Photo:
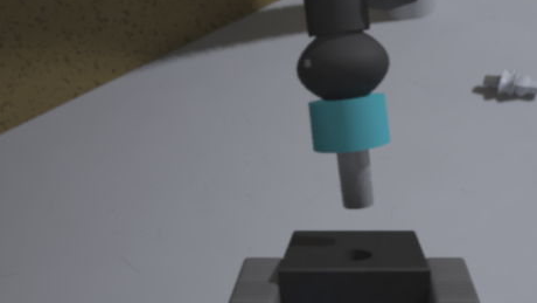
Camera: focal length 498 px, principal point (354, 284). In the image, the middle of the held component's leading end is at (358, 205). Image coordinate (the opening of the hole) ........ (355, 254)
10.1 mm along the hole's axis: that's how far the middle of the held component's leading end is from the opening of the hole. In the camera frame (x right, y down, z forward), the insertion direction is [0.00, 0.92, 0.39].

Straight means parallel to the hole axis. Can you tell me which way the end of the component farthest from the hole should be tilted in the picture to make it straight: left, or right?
Right
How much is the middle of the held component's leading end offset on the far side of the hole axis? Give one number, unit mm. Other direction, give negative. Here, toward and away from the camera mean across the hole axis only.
9.1
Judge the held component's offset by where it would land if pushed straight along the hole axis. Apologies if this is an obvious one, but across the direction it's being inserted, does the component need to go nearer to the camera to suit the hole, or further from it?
nearer
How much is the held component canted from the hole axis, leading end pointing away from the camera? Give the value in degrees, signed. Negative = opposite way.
2
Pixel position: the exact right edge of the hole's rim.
(372, 254)
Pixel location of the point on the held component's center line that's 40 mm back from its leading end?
(338, 27)
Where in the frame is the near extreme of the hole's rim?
(355, 260)
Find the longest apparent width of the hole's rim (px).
34 px
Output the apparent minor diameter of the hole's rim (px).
11 px
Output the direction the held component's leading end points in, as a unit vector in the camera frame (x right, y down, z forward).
[0.11, 0.90, 0.41]
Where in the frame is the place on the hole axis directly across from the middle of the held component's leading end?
(355, 214)
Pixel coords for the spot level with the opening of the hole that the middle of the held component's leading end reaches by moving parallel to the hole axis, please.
(358, 243)
